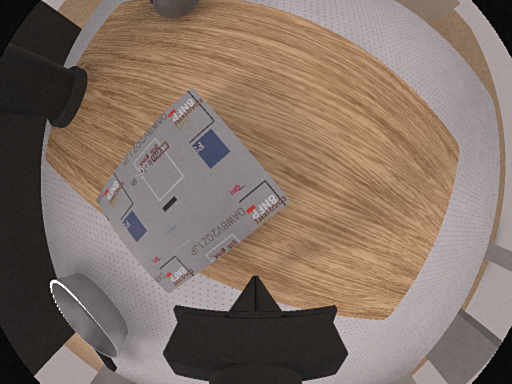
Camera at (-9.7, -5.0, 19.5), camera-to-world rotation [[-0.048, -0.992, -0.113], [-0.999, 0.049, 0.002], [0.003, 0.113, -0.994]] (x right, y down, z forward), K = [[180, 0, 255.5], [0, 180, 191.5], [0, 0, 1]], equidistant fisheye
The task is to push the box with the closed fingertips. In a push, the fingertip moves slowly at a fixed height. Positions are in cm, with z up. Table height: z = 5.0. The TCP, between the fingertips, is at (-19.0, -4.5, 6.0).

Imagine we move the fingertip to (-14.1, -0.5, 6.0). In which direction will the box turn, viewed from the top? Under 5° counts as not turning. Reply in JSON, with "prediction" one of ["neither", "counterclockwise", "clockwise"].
{"prediction": "neither"}

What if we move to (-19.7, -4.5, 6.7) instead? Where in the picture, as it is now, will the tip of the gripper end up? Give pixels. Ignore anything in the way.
(255, 291)

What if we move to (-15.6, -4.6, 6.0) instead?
(254, 245)

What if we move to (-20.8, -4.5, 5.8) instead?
(256, 294)

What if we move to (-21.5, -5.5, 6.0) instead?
(267, 300)

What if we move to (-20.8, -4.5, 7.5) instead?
(256, 305)
